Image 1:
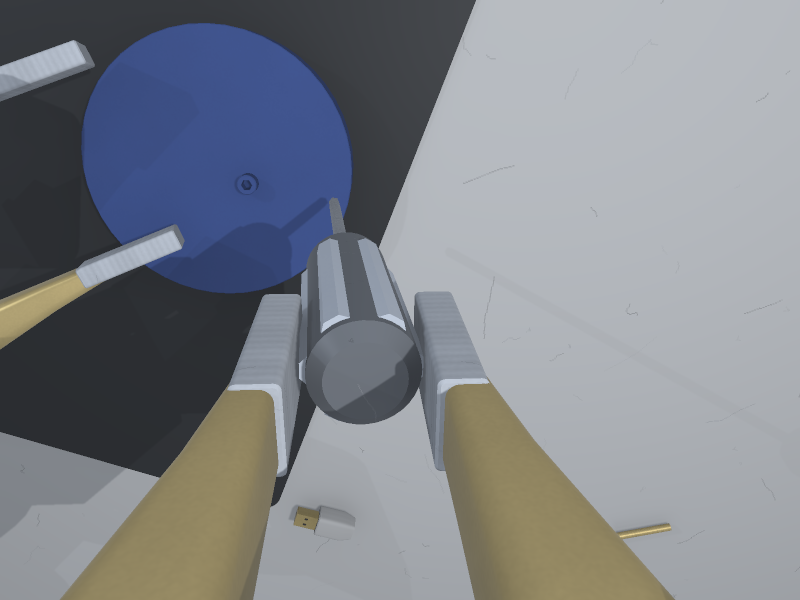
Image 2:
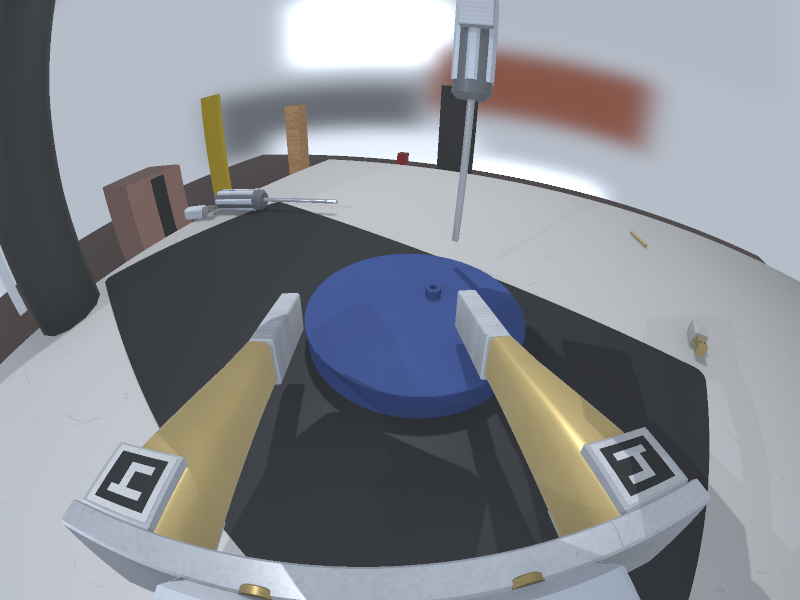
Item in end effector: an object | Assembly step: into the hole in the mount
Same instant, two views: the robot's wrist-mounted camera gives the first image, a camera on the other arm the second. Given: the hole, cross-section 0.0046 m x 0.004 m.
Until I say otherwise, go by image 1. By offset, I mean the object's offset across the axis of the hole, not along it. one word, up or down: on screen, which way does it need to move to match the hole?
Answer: up

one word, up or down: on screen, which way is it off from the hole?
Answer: down

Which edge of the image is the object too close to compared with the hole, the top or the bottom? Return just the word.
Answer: bottom

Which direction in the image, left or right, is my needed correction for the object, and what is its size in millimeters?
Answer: Left, 36.8 mm

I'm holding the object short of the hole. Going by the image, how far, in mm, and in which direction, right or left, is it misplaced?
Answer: 36.8 mm, right

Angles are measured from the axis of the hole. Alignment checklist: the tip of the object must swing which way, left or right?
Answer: right

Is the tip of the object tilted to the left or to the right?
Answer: The tip is tilted to the left.

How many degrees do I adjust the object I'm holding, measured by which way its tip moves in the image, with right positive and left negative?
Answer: 6°
